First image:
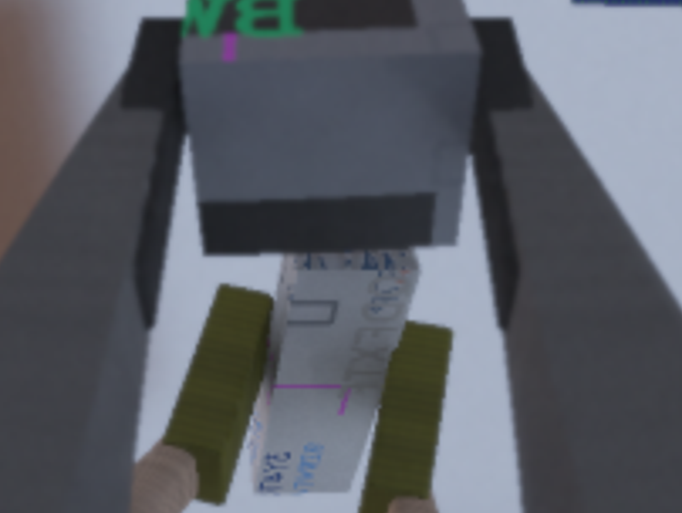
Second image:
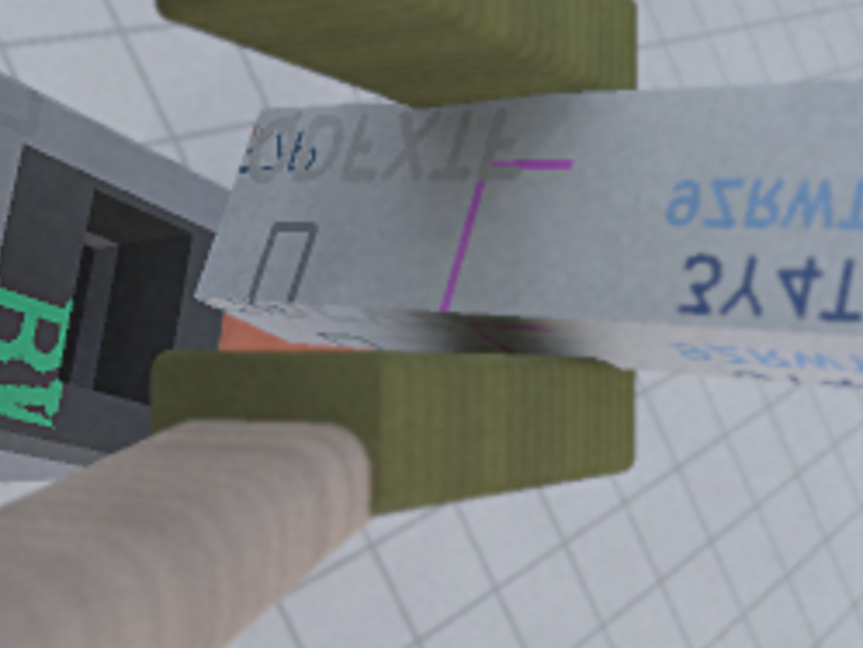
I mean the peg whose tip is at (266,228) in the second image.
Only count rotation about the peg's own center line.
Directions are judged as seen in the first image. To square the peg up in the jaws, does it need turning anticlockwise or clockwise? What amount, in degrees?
19 degrees clockwise

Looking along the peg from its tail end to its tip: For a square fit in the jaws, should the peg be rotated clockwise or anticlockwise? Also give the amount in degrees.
19 degrees anticlockwise

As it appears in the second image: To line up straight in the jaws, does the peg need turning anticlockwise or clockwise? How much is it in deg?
19 degrees anticlockwise

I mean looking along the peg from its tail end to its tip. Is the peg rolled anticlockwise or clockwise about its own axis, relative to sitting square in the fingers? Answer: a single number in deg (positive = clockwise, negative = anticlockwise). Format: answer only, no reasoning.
19
